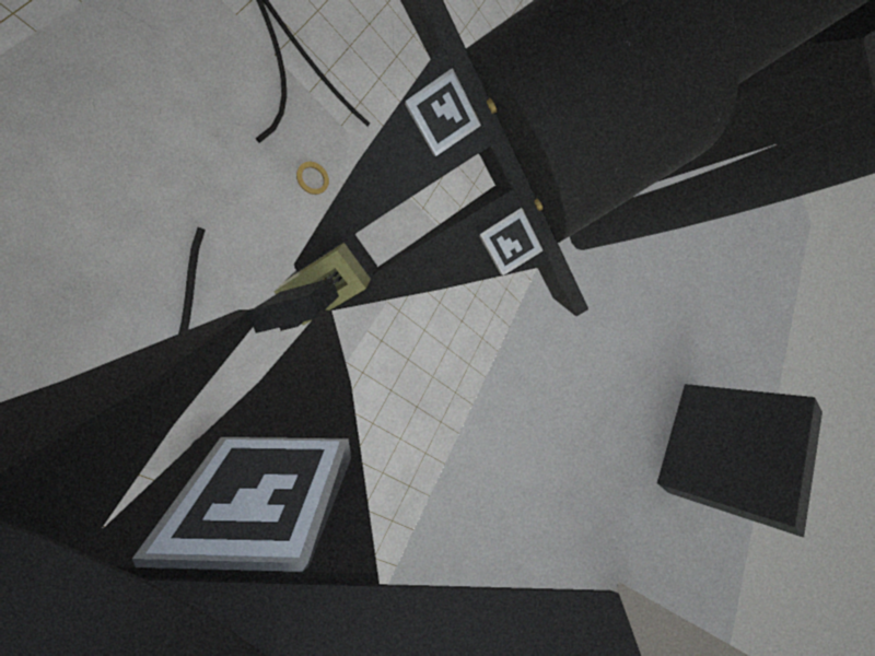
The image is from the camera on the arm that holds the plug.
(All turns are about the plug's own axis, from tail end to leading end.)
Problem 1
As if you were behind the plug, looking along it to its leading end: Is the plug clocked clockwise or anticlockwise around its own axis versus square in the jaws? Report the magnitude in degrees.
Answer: Anticlockwise, 15°
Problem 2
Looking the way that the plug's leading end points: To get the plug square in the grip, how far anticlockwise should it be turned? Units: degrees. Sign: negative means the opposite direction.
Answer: -15
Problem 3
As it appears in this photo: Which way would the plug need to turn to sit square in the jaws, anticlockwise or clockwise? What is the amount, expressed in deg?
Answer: Clockwise, 15°
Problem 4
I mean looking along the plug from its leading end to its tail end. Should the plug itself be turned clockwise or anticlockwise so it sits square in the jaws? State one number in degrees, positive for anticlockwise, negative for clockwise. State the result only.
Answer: 15
